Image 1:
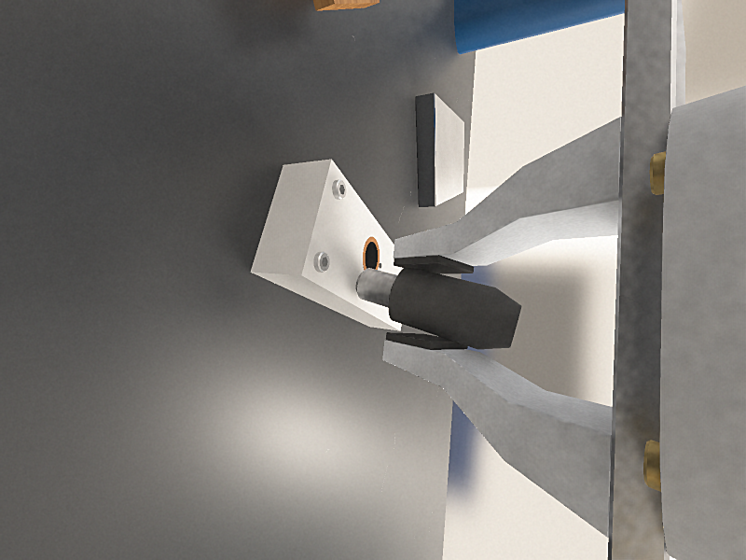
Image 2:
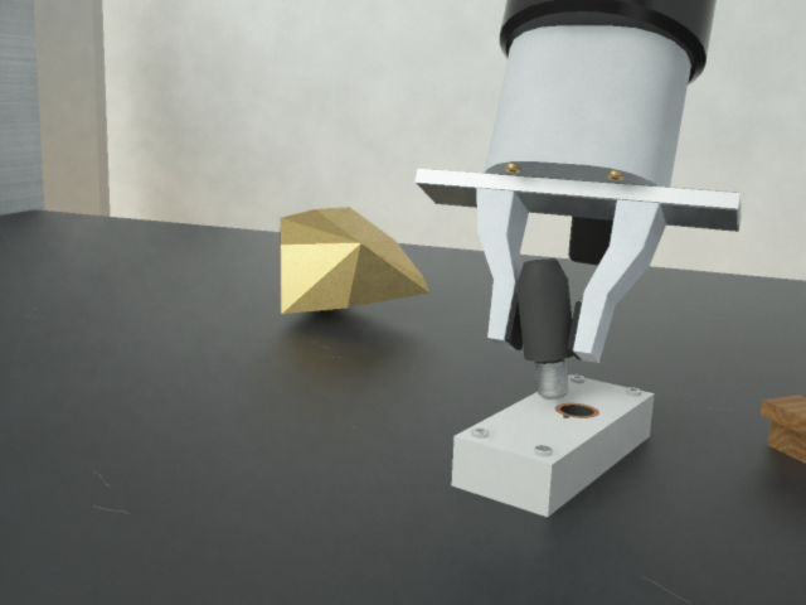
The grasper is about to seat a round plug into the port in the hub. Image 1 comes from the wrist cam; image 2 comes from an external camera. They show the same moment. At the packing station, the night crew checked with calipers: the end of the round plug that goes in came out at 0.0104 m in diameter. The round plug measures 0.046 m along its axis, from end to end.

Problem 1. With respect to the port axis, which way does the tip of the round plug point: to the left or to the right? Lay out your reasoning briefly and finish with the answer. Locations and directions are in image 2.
Tip at (553, 396)
30 mm back along its center line: (545, 308)
If it were straight, that would be at (560, 309)
The difference has a component of 16.1 px to the left
At about 3.08 px/mm, that's 16.1 / 3.08 = 5.2 mm
Its back end leans asin(5.2 / 30) = 10° that way, so its tip points to the right
So: right
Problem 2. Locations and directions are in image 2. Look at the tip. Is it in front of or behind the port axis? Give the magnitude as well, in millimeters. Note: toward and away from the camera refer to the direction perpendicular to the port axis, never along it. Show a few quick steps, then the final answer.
Image 2: tip at (553, 396), port at (577, 410)
Image 1: tip at (361, 282), port at (371, 257)
Let g be the gap along the axis, d the offset away from image 2's camera, and s the offset to the right in image 2
s ≈ -7.8 mm
In image 2 it looks 3.7 mm out along the axis: 0.94 g + 0.33 d = 3.7
In image 1 it looks -2.8 mm out along the axis: 0.91 g - 0.41 d - 0.02 s = -2.8
Solving: g = 0.8 mm, d = 9.0 mm
So: 9.0 mm behind
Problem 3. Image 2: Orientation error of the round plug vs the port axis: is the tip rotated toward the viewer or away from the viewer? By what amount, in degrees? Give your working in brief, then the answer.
If it were straight, the round plug would be seen about 71° from end-on
It's seen about 76° from end-on
Its back end leans 76 - 71 = 5° away from the viewer, so its tip points toward the viewer
So: 5° toward
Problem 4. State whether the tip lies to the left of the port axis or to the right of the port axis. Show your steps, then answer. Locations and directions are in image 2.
Tip at (553, 396), port at (577, 410)
Gap along the axis ≈ 0.8 mm
Pushed straight in, it lands at (553, 399)
Its miss has a component of 24.2 px to the left
Scale that way ≈ 3.09 px/mm
Offset = 24.2 / 3.09 = 7.8 mm
So: left
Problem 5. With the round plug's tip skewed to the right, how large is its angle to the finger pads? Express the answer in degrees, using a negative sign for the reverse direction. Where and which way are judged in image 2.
+11
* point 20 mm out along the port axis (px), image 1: (428, 259)
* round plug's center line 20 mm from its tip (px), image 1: (420, 299)
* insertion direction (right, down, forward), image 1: [-0.91, -0.06, 0.41]
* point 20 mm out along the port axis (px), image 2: (582, 351)
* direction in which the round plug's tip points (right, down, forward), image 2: [0.12, 0.99, 0.12]
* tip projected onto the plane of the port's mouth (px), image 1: (359, 282)
